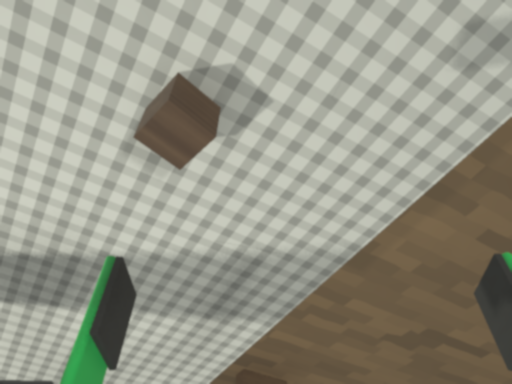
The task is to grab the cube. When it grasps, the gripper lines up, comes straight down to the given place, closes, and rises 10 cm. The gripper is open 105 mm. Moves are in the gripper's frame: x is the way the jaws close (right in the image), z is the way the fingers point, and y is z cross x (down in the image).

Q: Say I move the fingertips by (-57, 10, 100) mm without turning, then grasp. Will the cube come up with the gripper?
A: Yes.

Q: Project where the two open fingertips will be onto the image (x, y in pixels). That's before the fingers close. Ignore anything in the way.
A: (72, 130) and (280, 126)

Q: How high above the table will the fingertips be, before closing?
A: 21 mm

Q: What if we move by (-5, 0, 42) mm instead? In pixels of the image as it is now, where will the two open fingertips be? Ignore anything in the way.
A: (143, 186) and (423, 182)

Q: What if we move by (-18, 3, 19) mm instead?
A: (95, 237) and (403, 235)

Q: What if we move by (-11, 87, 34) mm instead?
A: (163, 329) and (375, 329)

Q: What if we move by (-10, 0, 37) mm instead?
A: (127, 195) and (414, 192)

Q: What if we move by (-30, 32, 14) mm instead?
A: (80, 299) and (357, 298)

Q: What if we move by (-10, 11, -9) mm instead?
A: (99, 321) and (448, 321)
